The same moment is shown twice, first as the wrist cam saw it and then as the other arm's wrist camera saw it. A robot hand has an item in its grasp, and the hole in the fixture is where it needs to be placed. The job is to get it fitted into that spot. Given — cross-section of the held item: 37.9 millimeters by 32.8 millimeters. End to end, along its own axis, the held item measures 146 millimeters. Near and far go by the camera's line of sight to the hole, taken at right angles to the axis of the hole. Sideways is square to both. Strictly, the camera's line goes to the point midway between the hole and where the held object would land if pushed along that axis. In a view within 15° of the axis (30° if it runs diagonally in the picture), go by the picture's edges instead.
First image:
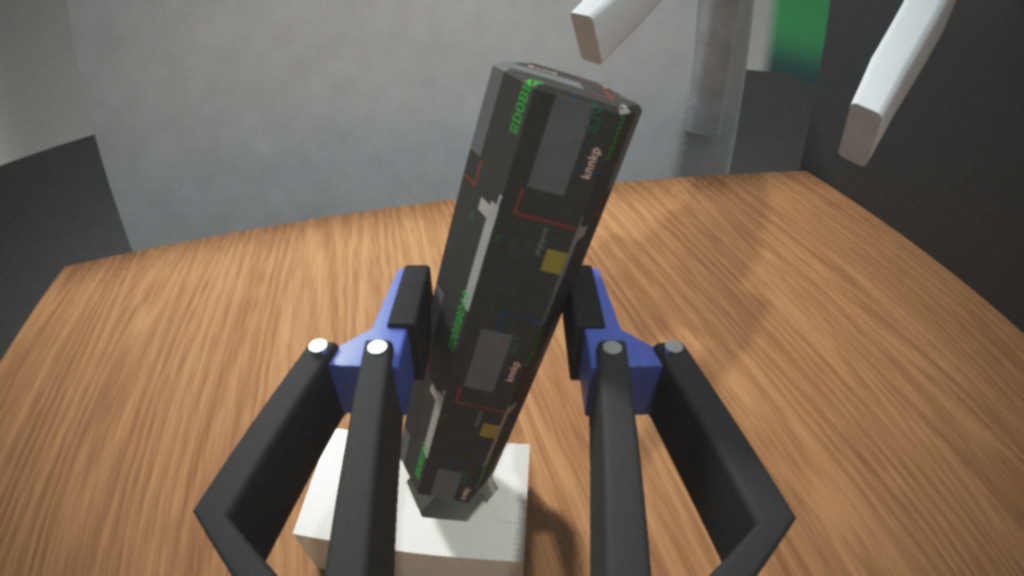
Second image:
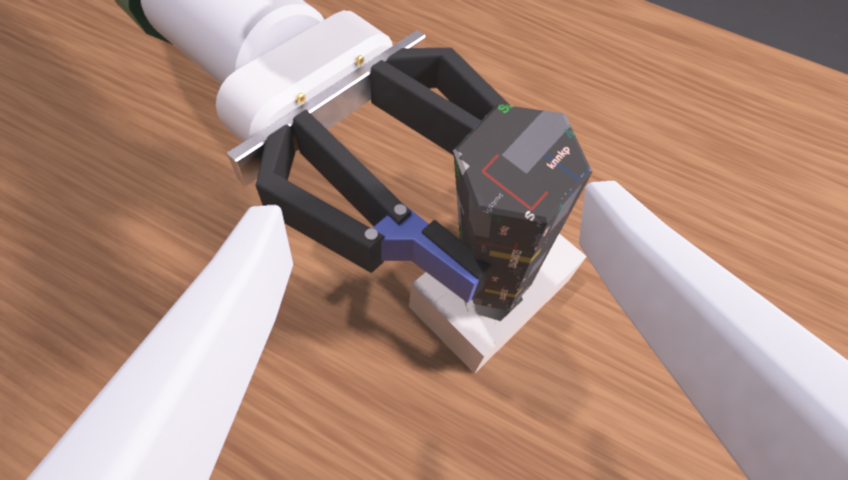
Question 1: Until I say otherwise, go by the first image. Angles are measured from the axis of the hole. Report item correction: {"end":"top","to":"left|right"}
{"end":"top","to":"left"}
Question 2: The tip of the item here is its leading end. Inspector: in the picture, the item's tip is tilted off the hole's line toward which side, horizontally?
Left
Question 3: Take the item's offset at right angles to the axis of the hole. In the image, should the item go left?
No
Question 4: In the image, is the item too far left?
Yes
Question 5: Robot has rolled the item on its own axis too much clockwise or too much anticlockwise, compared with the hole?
anticlockwise
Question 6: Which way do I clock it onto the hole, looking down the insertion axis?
Clockwise
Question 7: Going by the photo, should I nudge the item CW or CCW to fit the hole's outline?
Nudge it 4° CW.
